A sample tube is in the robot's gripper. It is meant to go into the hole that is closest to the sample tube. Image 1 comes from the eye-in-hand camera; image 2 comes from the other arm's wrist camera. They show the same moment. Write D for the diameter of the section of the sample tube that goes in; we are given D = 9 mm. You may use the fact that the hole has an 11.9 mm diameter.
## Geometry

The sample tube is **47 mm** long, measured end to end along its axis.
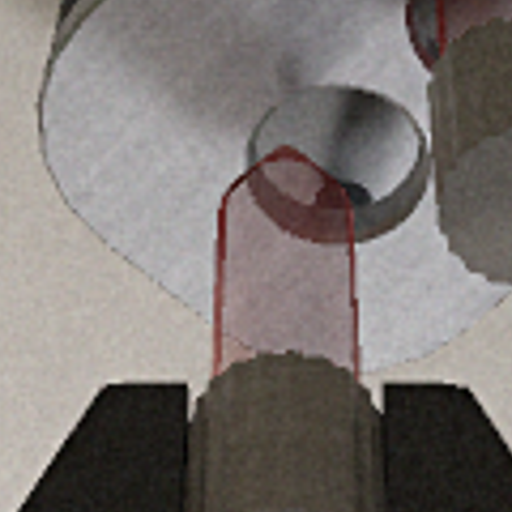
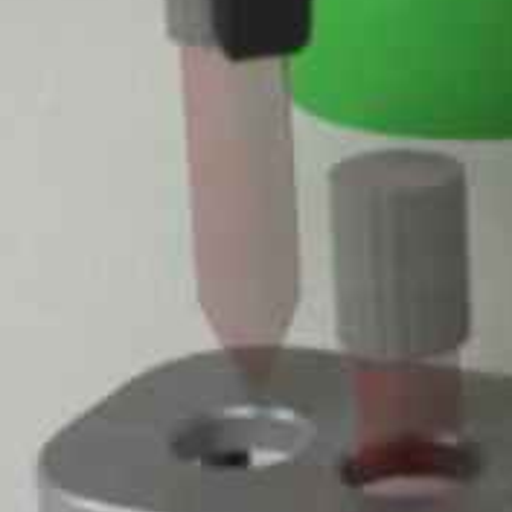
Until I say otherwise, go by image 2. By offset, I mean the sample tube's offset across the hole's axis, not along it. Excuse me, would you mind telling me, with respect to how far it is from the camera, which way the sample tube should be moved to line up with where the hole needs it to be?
Nearer the camera
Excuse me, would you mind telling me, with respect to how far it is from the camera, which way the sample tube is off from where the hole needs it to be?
Too far from the camera
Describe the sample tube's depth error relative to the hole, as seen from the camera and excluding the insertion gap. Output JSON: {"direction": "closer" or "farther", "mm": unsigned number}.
{"direction": "farther", "mm": 4.1}
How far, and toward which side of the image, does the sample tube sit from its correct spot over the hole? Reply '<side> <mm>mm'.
right 1.6mm
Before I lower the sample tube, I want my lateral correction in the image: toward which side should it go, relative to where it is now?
The left.
